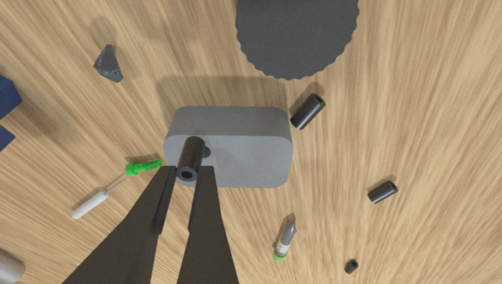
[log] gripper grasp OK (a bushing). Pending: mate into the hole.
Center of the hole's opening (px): [201, 151]
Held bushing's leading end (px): [195, 143]
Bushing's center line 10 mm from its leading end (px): [191, 158]
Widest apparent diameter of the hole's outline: 19 px
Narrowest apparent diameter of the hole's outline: 13 px
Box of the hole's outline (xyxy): [191, 144, 210, 158]
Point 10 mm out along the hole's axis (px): [198, 165]
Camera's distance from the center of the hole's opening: 13.6 cm
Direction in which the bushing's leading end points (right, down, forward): [0.03, -0.68, 0.74]
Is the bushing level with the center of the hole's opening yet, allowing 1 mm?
No
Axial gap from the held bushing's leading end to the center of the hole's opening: 7 mm
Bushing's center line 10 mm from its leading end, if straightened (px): [191, 158]
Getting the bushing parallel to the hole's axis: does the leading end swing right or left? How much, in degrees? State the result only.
1° left
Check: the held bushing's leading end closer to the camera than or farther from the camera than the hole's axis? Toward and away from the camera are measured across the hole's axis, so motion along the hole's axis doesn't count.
Closer
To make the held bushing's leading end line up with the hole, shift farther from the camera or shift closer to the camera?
Farther
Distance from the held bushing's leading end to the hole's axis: 12 mm
